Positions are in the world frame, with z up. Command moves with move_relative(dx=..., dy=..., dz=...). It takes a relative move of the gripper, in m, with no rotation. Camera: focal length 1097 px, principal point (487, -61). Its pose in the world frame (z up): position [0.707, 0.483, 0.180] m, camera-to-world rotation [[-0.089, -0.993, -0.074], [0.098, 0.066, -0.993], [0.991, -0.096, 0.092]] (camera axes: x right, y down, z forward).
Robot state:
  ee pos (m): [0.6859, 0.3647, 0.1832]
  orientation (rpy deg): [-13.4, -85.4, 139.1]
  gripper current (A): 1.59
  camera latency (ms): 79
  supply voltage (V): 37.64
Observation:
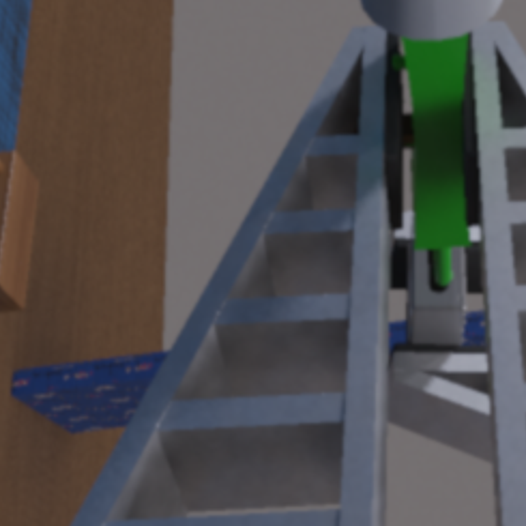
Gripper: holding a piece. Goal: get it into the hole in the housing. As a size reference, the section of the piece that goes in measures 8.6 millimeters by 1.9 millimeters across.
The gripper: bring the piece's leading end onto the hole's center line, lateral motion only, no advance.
move_relative(dx=0.0018, dy=-0.0022, dz=0.0001)
